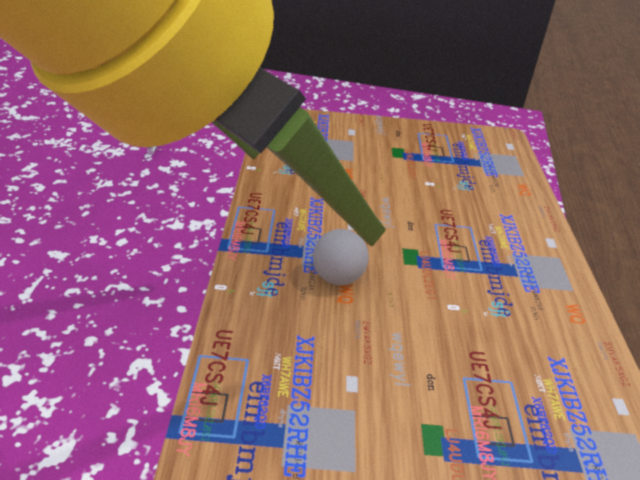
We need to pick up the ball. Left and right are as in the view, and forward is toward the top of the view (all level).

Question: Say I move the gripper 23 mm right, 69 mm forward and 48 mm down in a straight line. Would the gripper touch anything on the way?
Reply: No
